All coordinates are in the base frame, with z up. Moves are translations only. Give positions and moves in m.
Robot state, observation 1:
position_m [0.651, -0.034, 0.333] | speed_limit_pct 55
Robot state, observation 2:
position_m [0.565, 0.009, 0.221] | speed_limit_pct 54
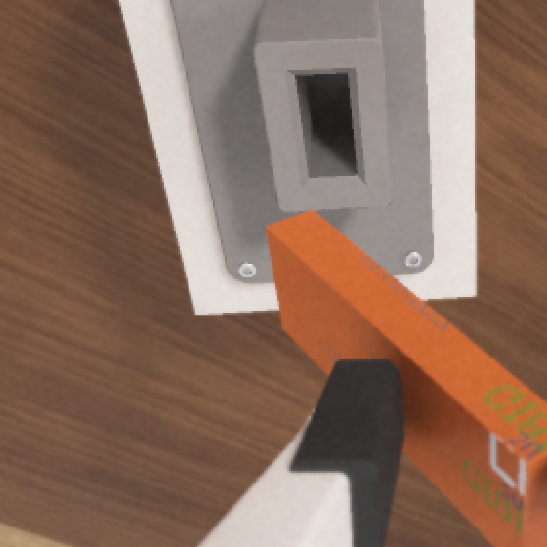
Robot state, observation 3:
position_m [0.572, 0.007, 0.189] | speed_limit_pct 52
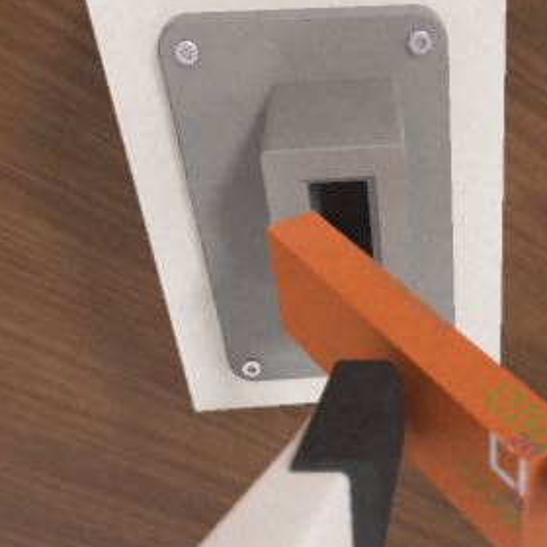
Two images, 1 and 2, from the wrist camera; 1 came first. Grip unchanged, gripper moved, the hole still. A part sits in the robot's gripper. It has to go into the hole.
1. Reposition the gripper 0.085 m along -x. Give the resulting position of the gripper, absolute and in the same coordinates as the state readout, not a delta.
[0.487, 0.007, 0.189]
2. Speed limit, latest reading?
52%
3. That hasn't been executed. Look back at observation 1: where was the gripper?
[0.651, -0.034, 0.333]
